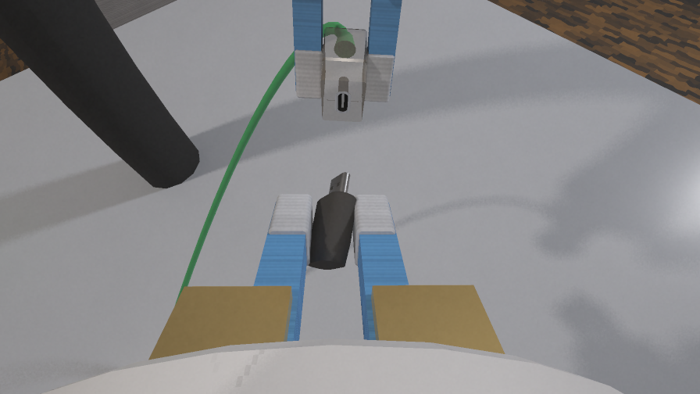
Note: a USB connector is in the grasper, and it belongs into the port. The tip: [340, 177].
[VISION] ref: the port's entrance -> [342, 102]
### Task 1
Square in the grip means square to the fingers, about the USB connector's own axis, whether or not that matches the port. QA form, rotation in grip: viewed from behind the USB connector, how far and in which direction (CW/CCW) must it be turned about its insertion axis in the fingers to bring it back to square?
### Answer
29° CCW

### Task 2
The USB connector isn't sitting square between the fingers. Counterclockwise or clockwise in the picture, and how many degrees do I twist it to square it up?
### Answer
Counterclockwise, 29°

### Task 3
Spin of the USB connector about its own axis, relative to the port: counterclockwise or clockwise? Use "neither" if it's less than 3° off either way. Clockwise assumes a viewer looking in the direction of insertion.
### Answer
Clockwise

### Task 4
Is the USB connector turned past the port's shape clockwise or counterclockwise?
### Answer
clockwise

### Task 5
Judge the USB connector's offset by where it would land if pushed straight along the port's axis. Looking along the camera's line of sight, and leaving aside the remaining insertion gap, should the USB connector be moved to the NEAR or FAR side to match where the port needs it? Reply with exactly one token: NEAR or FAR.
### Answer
FAR

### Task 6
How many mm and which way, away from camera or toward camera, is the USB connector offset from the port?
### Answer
4.7 mm toward the camera.

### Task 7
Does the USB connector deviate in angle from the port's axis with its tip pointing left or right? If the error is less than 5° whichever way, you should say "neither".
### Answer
Right

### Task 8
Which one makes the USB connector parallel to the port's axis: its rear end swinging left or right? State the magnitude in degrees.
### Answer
Right, 7°

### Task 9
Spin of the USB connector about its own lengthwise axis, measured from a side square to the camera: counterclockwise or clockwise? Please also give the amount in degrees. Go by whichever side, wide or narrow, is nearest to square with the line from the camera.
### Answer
Clockwise, 26°

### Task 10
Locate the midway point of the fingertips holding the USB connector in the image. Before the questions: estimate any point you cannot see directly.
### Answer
[332, 212]

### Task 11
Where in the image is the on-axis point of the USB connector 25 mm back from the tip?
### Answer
[325, 265]

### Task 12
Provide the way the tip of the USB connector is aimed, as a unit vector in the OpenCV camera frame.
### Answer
[0.14, -0.91, 0.39]

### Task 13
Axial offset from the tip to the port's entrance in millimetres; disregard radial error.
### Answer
30.2 mm

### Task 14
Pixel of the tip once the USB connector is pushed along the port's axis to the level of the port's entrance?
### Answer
[343, 92]

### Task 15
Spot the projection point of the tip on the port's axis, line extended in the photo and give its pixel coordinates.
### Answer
[339, 184]

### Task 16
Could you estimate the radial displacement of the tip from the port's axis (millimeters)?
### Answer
4.7 mm
